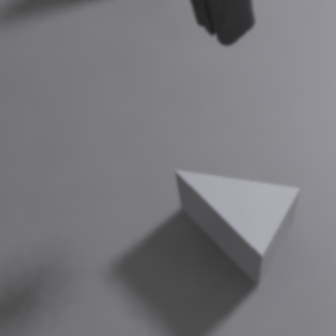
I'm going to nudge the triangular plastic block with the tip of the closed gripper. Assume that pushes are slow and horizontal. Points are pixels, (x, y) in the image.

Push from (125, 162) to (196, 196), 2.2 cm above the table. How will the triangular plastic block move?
It slides along with almost no turn.
